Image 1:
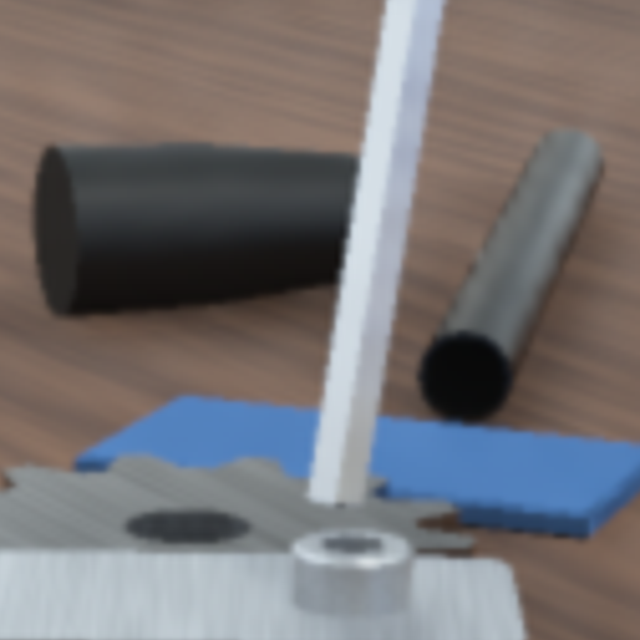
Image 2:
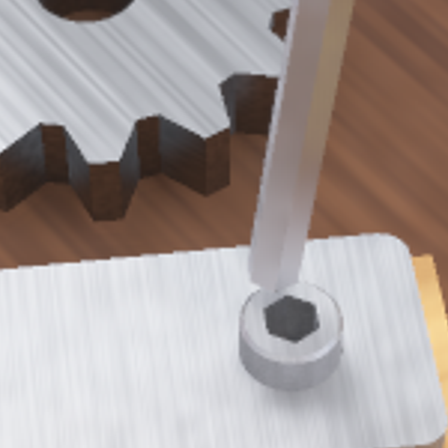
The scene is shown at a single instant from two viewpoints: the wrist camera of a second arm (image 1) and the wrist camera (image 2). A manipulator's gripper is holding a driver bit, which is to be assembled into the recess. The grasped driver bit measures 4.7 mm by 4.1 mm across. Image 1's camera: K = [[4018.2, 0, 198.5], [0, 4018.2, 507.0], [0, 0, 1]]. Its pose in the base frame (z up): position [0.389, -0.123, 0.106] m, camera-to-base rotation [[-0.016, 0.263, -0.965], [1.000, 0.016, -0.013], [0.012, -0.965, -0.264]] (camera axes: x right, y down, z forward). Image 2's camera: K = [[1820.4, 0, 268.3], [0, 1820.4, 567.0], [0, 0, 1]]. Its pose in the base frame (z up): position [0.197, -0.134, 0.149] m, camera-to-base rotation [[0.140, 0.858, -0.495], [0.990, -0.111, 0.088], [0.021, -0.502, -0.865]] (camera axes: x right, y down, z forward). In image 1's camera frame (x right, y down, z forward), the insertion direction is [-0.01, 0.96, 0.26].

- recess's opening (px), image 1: (352, 544)
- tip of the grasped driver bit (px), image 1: (334, 503)
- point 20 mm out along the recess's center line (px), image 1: (359, 281)
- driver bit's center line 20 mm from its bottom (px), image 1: (377, 239)
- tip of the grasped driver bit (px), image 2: (271, 275)
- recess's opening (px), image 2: (291, 318)
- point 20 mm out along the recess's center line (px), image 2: (299, 156)
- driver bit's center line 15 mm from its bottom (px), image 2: (298, 134)
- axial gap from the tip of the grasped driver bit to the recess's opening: 2.4 mm
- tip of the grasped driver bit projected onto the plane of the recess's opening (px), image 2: (271, 293)
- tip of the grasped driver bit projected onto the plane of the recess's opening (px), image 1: (334, 533)
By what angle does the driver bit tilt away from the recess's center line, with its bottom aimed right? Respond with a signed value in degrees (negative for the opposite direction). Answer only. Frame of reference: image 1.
-8
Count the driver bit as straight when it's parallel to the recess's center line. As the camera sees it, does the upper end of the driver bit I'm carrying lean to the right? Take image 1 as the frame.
Yes
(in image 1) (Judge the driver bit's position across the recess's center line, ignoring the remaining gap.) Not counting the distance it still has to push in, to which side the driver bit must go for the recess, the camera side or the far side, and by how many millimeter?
To the camera side, 2.9 mm.
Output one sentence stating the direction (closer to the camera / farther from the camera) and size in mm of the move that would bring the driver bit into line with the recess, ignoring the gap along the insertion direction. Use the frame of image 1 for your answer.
Move it 2.9 mm closer to the camera.
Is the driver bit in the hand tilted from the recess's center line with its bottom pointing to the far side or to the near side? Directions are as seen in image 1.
near side
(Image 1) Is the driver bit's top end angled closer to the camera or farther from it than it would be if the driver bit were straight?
It's angled farther from the camera.
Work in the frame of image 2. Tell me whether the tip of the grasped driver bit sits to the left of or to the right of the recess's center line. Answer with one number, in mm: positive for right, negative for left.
-1.8
